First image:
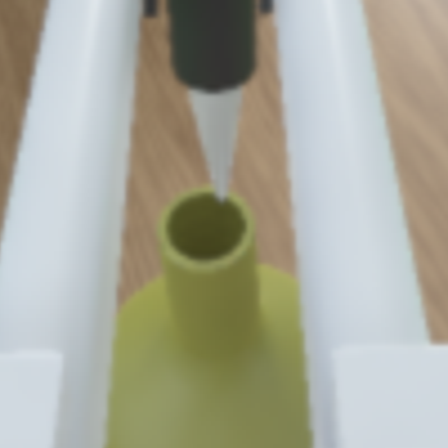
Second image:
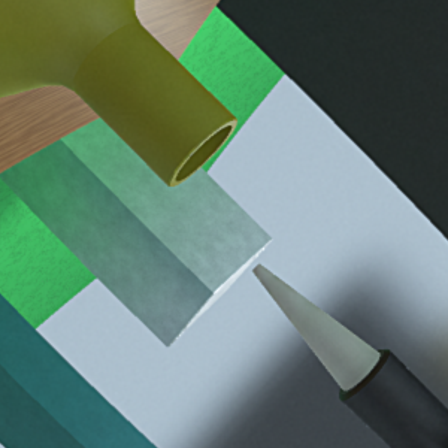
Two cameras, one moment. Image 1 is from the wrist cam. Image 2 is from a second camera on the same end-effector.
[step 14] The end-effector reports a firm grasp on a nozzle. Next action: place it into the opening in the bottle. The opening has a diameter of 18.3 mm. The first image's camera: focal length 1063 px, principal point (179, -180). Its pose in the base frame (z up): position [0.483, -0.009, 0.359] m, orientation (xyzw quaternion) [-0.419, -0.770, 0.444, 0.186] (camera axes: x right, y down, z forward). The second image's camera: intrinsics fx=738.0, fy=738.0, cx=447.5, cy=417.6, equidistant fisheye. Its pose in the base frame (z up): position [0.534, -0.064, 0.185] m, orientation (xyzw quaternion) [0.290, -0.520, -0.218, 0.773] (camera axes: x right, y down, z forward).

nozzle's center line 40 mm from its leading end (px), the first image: (213, 41)
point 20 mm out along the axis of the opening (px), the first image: (199, 167)

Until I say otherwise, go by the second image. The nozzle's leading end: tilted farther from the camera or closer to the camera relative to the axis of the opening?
closer

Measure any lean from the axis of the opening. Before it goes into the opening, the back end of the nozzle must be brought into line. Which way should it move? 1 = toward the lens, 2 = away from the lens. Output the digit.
1

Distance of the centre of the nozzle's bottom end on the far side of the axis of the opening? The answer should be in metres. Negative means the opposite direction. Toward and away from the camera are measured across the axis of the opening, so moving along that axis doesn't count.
-0.011

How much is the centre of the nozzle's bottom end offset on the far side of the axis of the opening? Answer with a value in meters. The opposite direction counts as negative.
-0.011
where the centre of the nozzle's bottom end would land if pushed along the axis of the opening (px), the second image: (166, 178)
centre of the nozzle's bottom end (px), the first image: (221, 194)
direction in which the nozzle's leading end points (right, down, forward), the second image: [-0.66, -0.66, -0.35]
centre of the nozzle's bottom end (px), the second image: (255, 266)
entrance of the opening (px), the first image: (205, 226)
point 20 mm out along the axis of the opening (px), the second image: (262, 211)
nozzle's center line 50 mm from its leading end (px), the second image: (409, 418)
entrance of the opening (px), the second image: (203, 153)
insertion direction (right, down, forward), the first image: [0.09, 0.84, 0.54]
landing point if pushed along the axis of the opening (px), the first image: (230, 279)

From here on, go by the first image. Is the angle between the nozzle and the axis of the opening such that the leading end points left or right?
left

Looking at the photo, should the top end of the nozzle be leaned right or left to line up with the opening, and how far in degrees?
Left, 2°
